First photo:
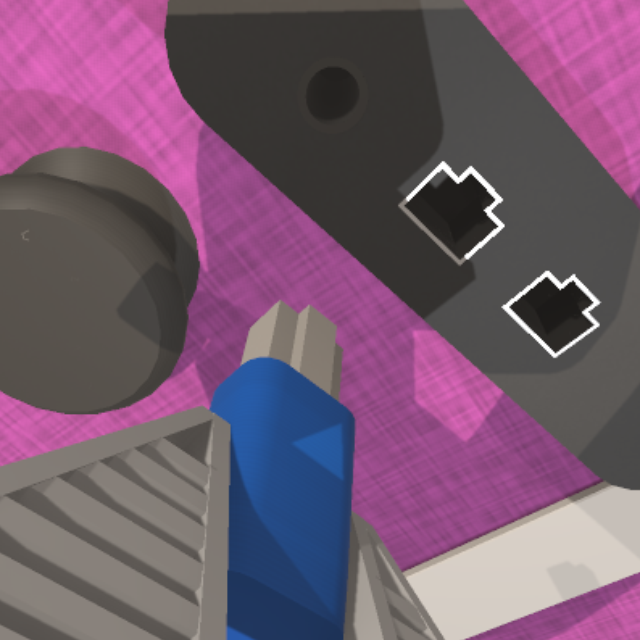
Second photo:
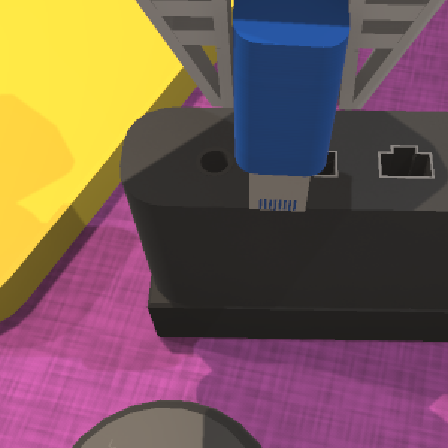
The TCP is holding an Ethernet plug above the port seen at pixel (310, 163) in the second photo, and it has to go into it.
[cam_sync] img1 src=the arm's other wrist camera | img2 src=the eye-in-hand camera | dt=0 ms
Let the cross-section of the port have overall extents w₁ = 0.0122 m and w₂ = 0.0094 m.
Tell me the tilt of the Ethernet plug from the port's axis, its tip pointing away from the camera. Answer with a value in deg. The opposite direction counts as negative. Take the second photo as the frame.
6.2

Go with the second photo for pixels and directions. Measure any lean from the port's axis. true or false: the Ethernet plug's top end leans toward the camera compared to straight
true

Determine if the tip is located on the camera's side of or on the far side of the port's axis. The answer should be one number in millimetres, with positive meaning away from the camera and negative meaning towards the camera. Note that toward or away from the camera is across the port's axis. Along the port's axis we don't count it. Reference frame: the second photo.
-23.8

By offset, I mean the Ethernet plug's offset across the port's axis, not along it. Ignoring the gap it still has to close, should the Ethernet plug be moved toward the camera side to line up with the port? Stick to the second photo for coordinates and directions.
No

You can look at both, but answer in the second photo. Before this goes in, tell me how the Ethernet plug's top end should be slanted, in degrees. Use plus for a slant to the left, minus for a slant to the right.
+2.9°

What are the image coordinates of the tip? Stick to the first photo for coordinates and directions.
(296, 337)

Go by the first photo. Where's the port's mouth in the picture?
(451, 215)

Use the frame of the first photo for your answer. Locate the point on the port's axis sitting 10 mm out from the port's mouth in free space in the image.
(460, 242)

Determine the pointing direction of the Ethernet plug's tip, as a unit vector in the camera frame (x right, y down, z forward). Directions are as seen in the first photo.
[0.10, -0.68, 0.72]

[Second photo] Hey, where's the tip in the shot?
(277, 197)

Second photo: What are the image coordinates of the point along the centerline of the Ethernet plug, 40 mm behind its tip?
(290, 36)

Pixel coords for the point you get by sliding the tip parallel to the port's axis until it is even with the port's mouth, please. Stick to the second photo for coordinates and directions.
(277, 240)

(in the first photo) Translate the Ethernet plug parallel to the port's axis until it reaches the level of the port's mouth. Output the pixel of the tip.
(302, 290)

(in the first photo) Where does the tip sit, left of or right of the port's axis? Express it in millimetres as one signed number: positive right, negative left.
-23.0

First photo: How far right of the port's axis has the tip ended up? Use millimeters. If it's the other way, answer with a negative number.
-23.0

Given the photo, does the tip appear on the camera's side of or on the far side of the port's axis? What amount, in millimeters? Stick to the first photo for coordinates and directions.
far side, 9.5 mm

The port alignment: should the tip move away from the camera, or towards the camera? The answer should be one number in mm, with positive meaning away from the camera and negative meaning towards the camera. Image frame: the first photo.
-9.5

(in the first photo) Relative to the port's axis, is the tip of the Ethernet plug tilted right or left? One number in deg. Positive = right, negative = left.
2.9

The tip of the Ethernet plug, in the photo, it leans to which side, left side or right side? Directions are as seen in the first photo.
right
